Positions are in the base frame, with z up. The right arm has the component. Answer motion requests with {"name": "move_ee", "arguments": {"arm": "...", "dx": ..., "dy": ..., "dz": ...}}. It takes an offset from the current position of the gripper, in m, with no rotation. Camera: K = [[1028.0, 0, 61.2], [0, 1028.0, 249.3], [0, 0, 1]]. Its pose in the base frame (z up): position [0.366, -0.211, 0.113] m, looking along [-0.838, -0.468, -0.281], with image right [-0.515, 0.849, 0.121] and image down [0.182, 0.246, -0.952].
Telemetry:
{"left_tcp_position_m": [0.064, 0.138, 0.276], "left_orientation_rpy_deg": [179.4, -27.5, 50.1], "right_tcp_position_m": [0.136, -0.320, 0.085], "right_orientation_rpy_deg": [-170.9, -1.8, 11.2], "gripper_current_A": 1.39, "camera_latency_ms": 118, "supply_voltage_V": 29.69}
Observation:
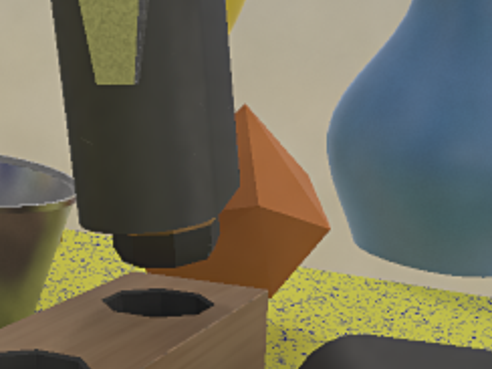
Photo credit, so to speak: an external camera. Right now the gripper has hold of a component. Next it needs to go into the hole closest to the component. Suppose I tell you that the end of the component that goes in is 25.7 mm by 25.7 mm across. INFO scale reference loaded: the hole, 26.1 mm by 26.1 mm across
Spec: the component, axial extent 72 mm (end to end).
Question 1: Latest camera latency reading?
118 ms

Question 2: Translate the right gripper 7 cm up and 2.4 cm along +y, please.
{"name": "move_ee", "arguments": {"arm": "right", "dx": 0.000, "dy": 0.024, "dz": 0.070}}
